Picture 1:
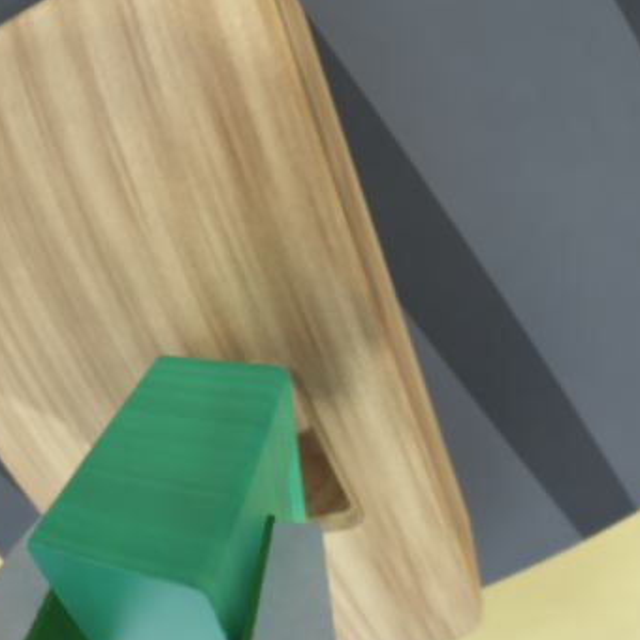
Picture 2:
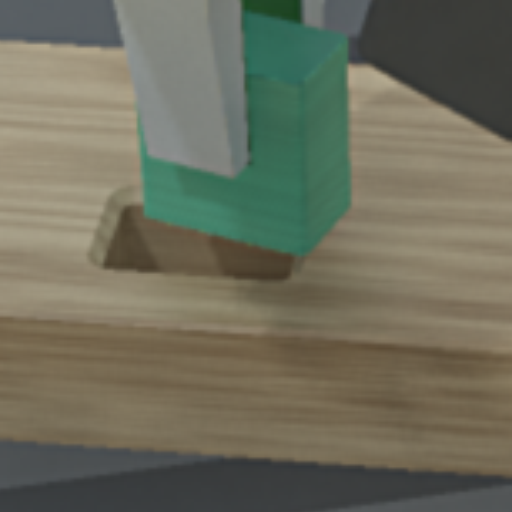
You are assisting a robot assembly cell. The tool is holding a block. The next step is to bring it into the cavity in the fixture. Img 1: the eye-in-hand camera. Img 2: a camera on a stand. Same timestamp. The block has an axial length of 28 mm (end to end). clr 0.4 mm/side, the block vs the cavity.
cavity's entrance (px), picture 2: [203, 232]
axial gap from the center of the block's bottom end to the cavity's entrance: 4.8 mm
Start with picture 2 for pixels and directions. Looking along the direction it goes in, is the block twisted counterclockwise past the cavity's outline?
No.
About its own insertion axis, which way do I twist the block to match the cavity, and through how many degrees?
Counterclockwise, through 17.0 degrees.
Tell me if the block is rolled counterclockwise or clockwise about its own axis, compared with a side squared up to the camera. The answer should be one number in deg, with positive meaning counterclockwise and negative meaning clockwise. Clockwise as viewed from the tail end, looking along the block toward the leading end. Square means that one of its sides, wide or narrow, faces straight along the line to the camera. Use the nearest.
-28.9
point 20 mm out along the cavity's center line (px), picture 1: [234, 581]
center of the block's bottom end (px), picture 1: [234, 450]
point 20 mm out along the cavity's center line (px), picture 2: [194, 121]
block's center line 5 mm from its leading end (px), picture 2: [246, 181]
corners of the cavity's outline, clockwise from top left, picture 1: [163, 395], [280, 369], [354, 519], [249, 535]
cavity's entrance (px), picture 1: [262, 464]
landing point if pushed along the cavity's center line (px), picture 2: [250, 236]
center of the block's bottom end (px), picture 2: [248, 210]
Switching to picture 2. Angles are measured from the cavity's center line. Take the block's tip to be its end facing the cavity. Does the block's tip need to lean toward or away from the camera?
It needs to lean away from the camera.
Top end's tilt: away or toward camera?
away
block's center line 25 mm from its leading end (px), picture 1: [165, 620]
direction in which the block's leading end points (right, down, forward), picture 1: [0.07, -0.33, 0.94]
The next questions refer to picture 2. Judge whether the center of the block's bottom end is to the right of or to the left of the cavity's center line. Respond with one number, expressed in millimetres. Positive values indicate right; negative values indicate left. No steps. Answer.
6.8
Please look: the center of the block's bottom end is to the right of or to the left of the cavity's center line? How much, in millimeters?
right, 6.8 mm
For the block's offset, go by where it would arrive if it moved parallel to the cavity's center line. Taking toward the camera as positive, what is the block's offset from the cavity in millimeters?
1.7 mm
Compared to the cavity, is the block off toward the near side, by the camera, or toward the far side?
Toward the near side, 1.7 mm.
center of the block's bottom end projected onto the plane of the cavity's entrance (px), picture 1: [242, 426]
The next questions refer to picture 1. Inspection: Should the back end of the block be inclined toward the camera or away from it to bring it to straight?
The back end should be inclined 2.6° toward the camera.
